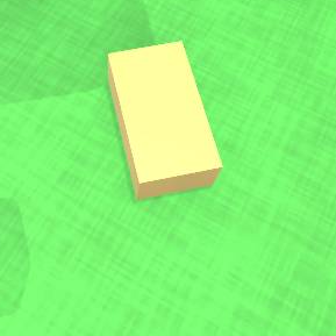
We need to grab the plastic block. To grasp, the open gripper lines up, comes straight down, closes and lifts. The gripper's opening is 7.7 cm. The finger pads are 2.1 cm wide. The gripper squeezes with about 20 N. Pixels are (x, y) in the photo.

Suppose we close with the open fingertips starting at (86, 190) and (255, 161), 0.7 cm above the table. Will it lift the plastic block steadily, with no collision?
Yes
